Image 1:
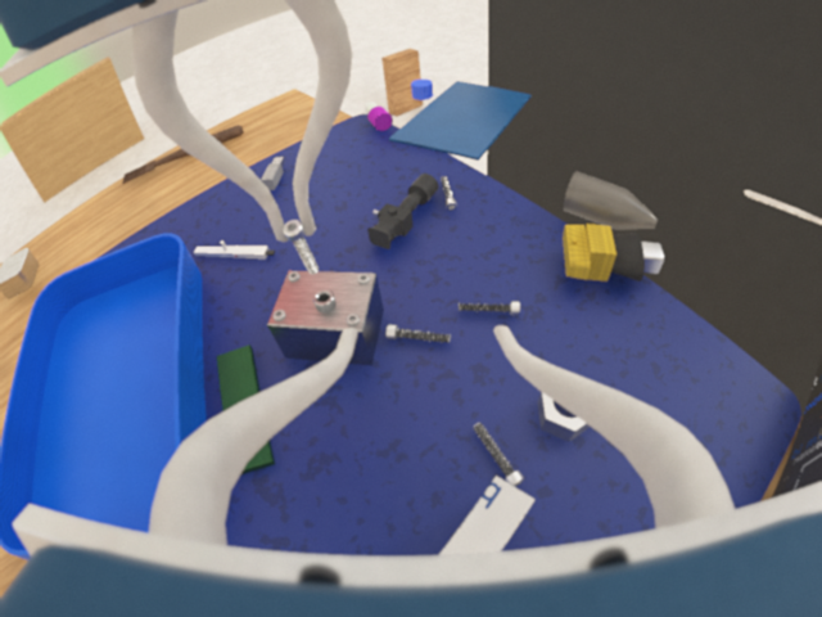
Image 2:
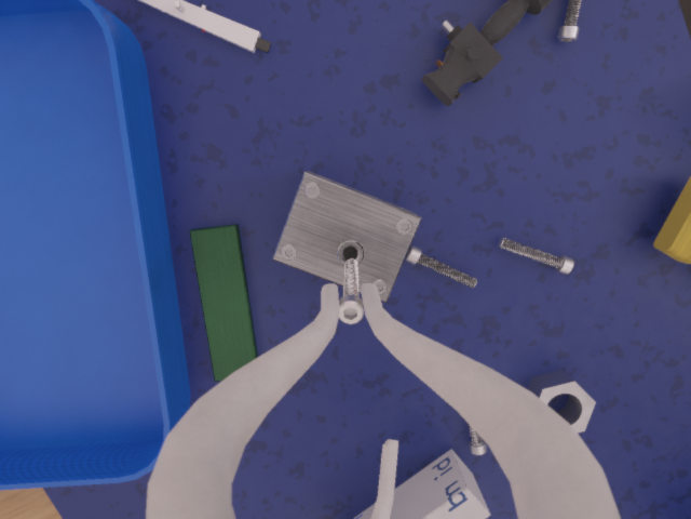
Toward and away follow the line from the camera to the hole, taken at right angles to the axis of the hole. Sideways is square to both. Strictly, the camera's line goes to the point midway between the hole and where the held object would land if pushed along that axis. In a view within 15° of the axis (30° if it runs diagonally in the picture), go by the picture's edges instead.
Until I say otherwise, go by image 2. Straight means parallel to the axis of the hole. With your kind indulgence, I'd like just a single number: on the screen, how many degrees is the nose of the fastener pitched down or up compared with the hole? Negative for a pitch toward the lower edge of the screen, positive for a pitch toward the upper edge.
+13°
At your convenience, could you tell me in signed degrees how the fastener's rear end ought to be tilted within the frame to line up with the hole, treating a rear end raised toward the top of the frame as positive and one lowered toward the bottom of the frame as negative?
+13°
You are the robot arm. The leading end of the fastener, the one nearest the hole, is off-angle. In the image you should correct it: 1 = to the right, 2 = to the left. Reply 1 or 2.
2
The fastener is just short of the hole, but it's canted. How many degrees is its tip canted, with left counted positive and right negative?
-2°
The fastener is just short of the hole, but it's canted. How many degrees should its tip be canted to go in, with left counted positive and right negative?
+2°
